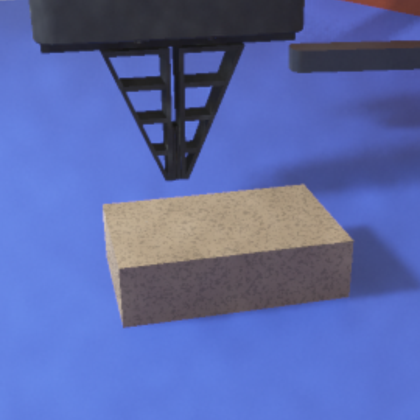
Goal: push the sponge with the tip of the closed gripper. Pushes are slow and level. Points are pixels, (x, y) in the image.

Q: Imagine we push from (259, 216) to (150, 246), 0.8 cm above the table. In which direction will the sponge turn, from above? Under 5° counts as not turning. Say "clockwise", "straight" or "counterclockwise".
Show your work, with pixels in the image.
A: In the image, it goes mostly left.
The center of mass is at (222, 249). Projected to the push's height, it's at (222, 260).
The push's line passes above the center of mass.
Pushing left, above the center of mass, turns it counterclockwise.
Answer: counterclockwise
